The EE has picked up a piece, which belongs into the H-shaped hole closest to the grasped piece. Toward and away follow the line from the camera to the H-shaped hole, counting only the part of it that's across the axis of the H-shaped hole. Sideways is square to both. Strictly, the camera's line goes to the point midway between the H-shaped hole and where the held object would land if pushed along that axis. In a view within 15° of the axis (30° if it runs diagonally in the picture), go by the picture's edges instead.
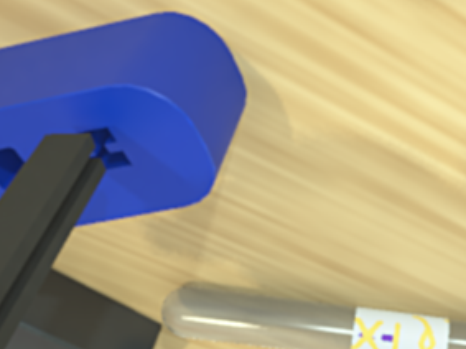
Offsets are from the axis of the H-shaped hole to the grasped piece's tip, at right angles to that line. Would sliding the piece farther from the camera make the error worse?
No
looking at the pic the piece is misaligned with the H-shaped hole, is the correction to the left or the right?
to the right
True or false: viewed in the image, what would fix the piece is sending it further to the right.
True
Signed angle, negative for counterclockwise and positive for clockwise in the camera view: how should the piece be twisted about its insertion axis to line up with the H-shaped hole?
-12°
